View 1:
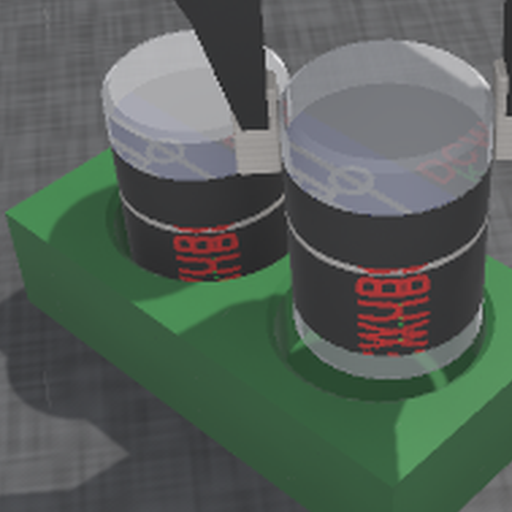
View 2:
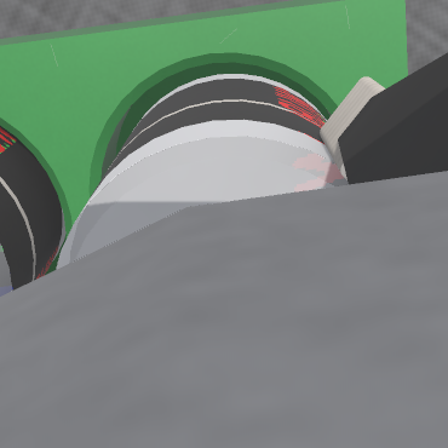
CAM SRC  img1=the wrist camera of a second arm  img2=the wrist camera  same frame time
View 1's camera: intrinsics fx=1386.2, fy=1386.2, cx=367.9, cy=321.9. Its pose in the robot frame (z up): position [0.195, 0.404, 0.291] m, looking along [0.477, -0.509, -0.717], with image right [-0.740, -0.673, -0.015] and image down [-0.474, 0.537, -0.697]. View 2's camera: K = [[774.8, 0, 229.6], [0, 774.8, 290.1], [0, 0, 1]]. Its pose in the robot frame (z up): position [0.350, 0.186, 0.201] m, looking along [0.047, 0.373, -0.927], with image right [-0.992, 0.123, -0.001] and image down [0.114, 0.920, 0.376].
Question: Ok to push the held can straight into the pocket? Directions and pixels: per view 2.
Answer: Yes. It's lined up and straight, so guide it straight in.
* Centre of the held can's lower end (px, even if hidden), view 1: [388, 315]
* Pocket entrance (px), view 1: [380, 315]
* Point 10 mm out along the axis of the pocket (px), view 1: [380, 286]
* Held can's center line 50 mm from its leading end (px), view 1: [387, 156]
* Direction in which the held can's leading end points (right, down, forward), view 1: [0.02, 0.70, 0.72]
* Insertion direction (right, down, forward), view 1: [0.02, 0.70, 0.72]
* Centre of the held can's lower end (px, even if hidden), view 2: [233, 189]
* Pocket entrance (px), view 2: [227, 196]
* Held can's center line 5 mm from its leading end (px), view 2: [233, 196]
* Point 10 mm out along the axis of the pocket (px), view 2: [227, 210]
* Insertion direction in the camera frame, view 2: [0.00, -0.38, 0.93]
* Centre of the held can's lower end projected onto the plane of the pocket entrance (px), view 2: [233, 189]
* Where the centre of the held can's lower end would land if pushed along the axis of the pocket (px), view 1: [388, 315]

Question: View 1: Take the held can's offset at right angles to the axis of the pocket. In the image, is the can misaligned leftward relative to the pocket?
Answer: No
